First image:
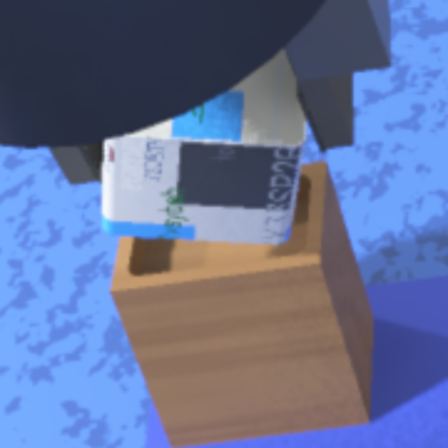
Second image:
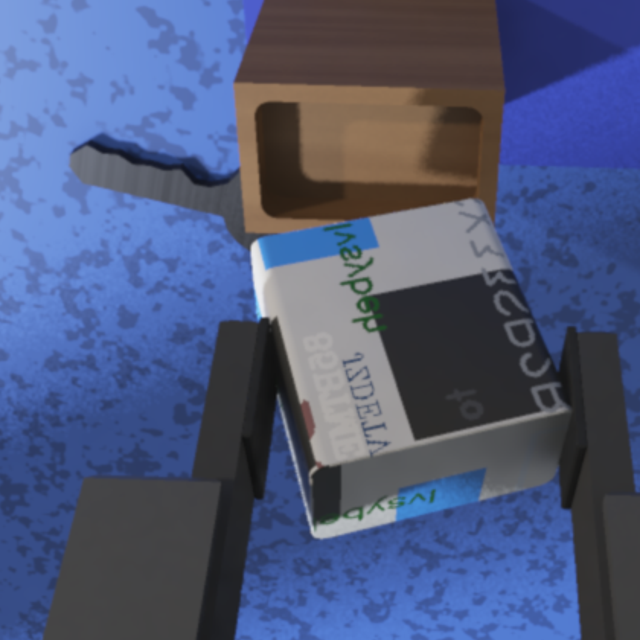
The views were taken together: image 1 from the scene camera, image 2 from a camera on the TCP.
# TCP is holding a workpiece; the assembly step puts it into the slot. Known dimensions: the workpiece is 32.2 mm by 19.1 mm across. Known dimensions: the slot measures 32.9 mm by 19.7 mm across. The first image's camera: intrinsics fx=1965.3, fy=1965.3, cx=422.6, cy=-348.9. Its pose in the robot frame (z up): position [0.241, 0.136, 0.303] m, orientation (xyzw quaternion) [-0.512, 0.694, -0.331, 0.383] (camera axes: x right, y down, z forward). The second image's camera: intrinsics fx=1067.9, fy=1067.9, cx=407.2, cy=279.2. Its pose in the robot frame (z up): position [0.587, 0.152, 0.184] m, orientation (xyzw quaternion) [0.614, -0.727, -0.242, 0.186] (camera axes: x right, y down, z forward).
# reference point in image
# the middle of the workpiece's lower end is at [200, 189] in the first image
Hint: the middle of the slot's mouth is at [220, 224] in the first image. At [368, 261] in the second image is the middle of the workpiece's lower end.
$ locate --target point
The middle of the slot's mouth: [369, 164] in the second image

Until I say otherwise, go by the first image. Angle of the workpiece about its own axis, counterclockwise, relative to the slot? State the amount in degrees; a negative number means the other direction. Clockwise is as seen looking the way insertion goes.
0

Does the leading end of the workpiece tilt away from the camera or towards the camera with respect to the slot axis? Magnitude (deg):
away, 22°

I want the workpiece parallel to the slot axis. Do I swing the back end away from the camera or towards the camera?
away

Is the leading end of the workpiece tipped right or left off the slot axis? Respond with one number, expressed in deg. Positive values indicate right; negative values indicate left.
-11

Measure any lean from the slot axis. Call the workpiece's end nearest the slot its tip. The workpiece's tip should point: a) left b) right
b

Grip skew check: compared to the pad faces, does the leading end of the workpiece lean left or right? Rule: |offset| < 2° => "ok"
left

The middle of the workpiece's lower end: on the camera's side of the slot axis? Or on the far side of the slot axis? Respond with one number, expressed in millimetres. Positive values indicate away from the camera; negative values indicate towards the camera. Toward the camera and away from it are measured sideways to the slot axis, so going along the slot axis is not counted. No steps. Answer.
-7

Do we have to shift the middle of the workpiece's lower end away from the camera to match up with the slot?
yes
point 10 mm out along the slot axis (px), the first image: [207, 184]
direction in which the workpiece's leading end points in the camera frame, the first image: [-0.12, 0.68, 0.72]
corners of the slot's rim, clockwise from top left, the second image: [253, 100], [484, 107], [476, 224], [261, 218]
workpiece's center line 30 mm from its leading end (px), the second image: [431, 446]
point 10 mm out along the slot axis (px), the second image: [365, 200]
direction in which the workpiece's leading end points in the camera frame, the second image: [-0.28, -0.77, 0.57]
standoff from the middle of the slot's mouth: 15 mm
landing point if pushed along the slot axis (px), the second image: [374, 203]
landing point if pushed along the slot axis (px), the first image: [221, 251]
